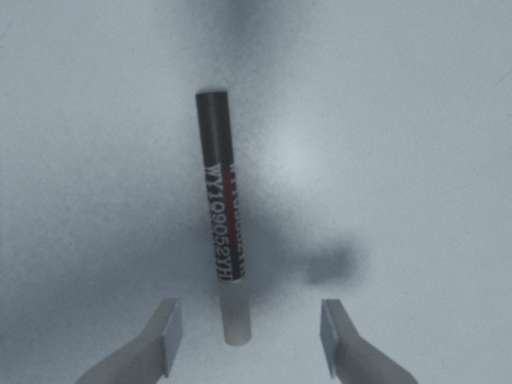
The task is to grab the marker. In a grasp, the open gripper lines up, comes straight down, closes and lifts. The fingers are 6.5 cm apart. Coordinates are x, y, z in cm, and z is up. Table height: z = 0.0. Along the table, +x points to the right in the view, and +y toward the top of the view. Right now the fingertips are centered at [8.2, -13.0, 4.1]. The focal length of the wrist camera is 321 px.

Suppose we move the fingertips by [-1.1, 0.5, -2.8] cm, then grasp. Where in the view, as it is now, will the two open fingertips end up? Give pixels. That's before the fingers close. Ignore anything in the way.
[174, 277] and [291, 278]

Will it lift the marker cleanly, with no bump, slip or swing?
No.

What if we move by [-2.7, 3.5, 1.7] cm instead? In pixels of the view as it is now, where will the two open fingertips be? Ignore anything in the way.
[98, 265] and [263, 266]

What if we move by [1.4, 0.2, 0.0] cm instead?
[210, 313] and [349, 314]

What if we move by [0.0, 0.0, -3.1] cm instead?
[195, 282] and [310, 283]
